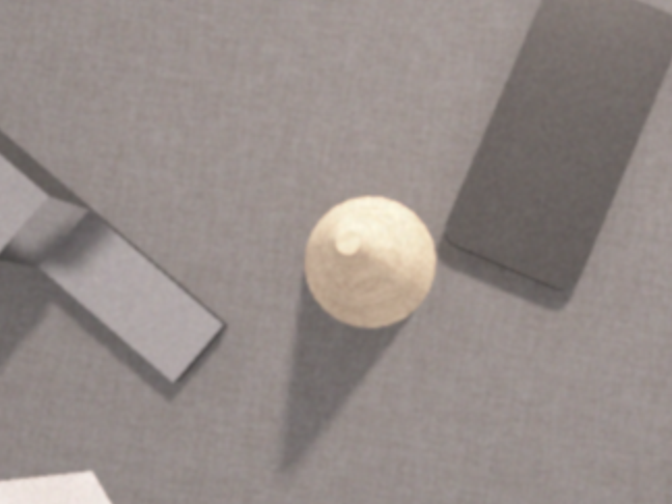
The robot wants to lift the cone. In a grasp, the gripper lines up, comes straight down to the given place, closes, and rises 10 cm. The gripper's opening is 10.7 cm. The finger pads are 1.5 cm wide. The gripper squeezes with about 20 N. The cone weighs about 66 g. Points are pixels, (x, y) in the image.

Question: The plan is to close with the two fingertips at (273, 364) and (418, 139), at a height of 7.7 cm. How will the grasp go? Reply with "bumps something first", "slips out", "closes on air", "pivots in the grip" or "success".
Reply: success
